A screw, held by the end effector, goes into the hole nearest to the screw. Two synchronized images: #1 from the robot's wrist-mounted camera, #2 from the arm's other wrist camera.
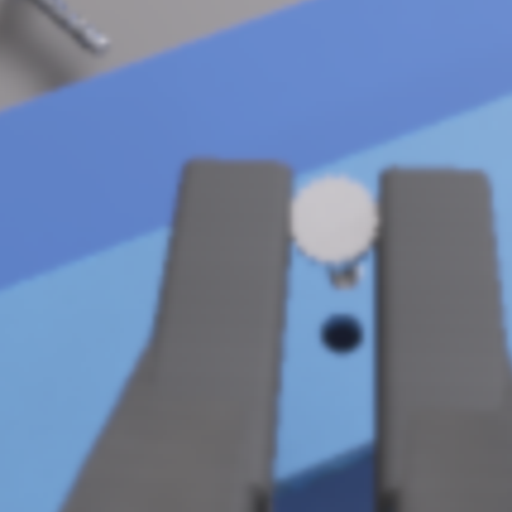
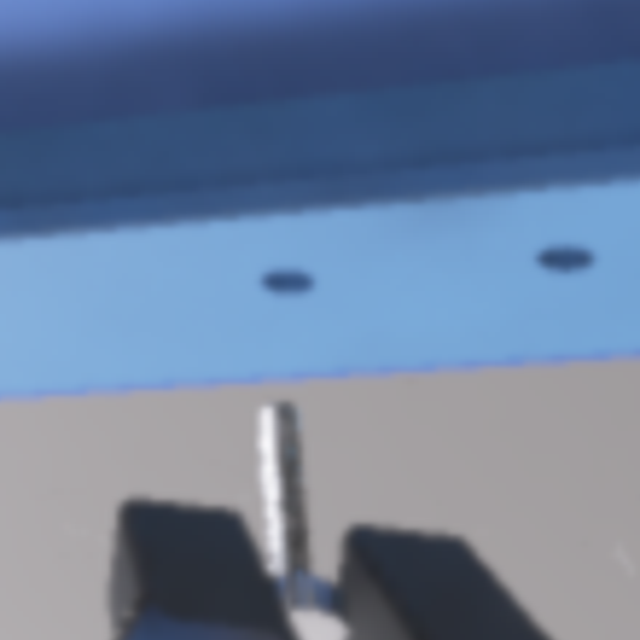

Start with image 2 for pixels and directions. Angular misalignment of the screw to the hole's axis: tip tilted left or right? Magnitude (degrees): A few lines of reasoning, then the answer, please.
Tip at [279, 410]
10 mm back along its center line: [288, 529]
If it were straight, that would be at [275, 539]
The difference has a component of 13.4 px right
At about 13.95 px/mm, that's 13.4 / 13.95 = 1.0 mm
Its tail end leans asin(1.0 / 10) = 6° that way, so its tip points left
Final answer: 6° left

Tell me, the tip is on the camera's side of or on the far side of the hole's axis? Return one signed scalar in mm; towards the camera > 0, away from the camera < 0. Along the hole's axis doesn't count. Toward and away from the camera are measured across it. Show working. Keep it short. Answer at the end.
Image 2: tip at [279, 410], hole at [287, 282]
Image 1: tip at [345, 275], hole at [341, 333]
Let g be the gap along the axis, d the offset away from image 2's camera, and s the offset to the right in image 2
s ≈ -0.3 mm
In image 2 it looks 9.6 mm out along the axis: 0.9 g + 0.44 d = 9.6
In image 1 it looks 5.2 mm out along the axis: 0.38 g + 0.91 d - 0.16 s = 5.2
Solving: g = 9.9 mm, d = 1.5 mm
Final answer: -1.5

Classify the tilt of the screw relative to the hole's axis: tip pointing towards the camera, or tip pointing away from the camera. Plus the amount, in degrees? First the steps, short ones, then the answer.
If it were straight, the screw would be seen about 67° from end-on
It's seen about 58° from end-on
Its tail end leans 67 - 58 = 9° towards the camera, so its tip points away from the camera
Final answer: 9° away
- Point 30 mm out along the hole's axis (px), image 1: [350, 188]
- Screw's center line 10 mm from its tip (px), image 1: [339, 246]
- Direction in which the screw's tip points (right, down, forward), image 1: [0.05, 0.29, 0.95]
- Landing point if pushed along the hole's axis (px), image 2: [284, 290]
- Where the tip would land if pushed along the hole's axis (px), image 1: [342, 318]

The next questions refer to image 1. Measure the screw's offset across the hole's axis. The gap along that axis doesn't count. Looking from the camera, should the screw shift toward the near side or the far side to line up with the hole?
Near side
